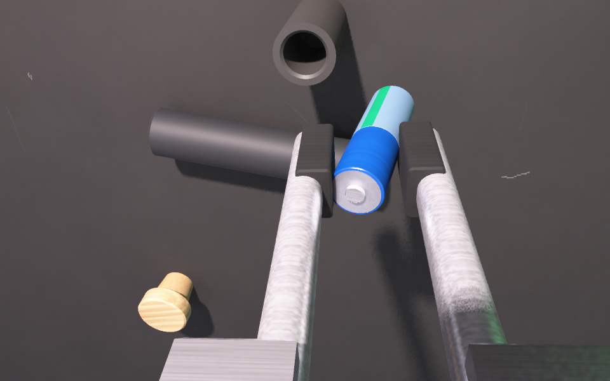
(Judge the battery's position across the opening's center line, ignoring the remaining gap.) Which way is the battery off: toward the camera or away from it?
Away from the camera, 6 mm.
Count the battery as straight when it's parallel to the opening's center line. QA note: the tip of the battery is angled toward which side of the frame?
Right
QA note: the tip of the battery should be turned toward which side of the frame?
Left
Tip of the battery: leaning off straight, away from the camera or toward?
Toward
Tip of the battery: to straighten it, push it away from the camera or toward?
Away
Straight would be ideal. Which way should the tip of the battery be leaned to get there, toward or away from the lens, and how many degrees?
Away from the lens, 2°
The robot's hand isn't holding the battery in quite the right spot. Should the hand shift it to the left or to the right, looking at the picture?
It should shift it to the left.
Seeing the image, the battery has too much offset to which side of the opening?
The right
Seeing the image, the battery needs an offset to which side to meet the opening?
The left
